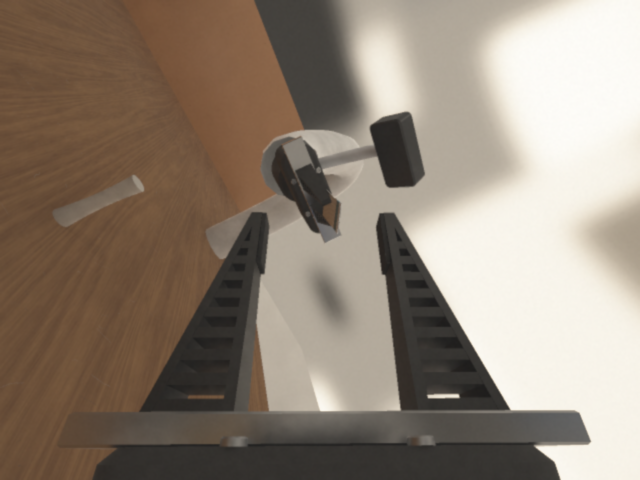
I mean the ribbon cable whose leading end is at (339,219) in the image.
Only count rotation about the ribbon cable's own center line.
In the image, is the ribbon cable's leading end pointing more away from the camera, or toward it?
toward

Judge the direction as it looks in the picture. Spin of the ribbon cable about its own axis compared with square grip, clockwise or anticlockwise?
clockwise

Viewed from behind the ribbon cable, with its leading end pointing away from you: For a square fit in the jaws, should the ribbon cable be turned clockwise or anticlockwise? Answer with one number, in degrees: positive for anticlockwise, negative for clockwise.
-28

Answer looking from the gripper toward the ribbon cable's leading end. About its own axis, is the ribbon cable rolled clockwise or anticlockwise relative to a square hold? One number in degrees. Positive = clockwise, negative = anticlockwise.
-28
